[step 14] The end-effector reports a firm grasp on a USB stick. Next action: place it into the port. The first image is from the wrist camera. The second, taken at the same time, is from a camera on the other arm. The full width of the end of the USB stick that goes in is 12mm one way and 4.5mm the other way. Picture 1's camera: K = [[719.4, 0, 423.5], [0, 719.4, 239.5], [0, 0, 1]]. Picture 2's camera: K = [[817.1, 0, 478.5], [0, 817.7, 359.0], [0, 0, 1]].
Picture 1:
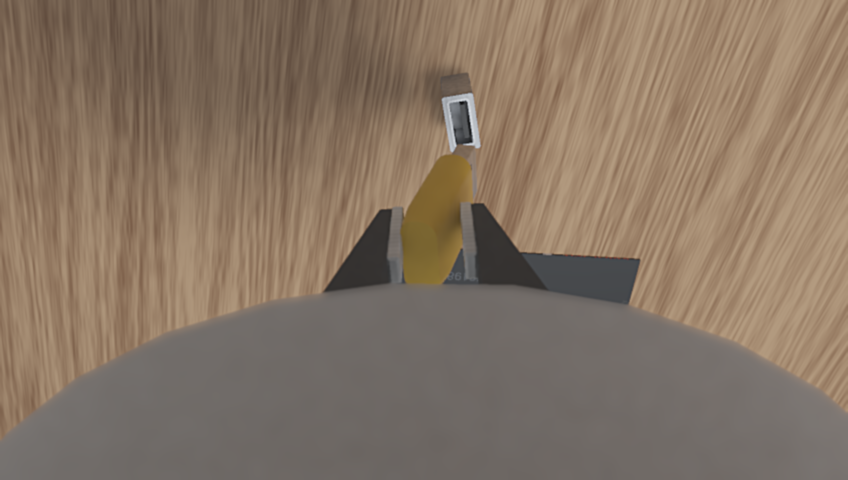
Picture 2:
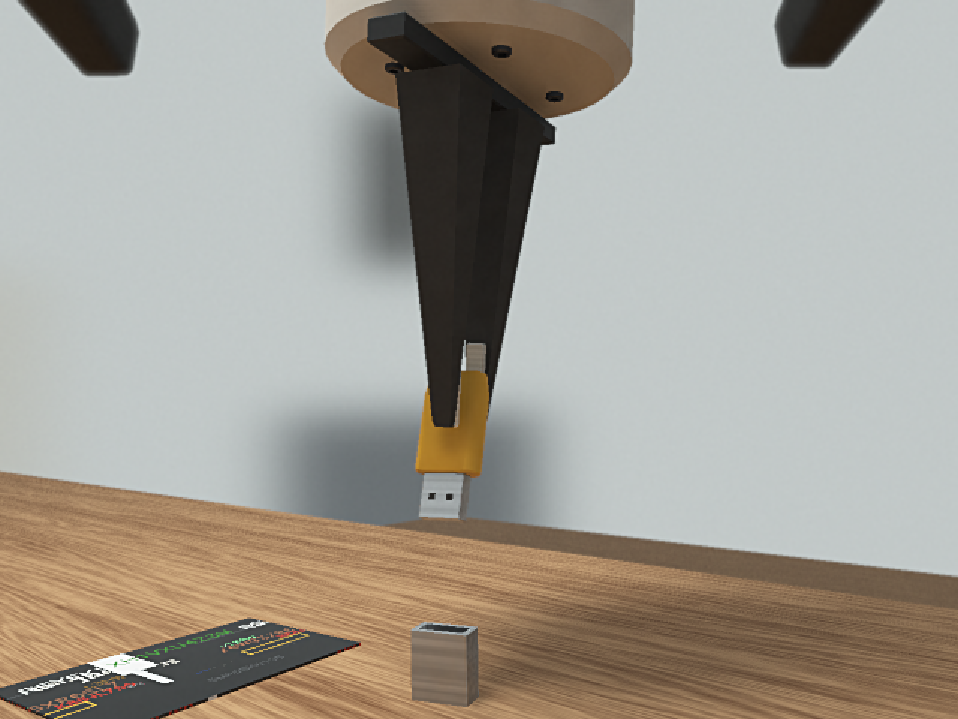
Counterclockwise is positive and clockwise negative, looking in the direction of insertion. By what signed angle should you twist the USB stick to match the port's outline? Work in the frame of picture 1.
+6°
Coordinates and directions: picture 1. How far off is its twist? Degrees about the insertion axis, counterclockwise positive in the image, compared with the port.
-6
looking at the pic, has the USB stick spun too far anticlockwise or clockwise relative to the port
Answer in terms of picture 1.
clockwise
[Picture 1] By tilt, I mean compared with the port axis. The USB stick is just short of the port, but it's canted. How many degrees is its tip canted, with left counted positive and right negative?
-17°
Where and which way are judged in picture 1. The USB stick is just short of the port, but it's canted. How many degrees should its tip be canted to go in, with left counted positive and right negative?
+17°
